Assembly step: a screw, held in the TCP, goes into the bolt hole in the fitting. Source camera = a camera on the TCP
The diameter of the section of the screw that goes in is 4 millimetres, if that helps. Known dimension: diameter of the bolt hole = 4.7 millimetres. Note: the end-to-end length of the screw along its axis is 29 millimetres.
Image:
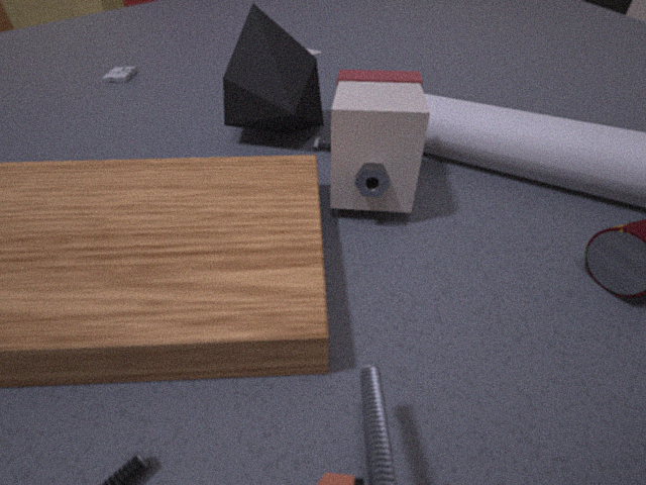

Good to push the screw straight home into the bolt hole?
Not yet. Tilt the screw's tail end 5° left and 15° away from the camera, pivoting on its leading end. Then push it straight in.

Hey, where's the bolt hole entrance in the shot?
[372, 184]

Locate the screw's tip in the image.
[369, 371]

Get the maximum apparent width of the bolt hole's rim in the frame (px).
14 px

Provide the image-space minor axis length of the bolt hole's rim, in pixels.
12 px

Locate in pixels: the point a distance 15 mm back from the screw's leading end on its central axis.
[378, 446]

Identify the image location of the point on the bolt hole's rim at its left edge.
[365, 184]

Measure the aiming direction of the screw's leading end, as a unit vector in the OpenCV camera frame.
[0.04, -0.42, 0.91]

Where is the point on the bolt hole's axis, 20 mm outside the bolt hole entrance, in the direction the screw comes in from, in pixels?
[371, 218]

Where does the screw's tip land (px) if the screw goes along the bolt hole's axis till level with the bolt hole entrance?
[372, 183]

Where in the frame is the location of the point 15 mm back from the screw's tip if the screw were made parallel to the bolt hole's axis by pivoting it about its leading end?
[368, 459]
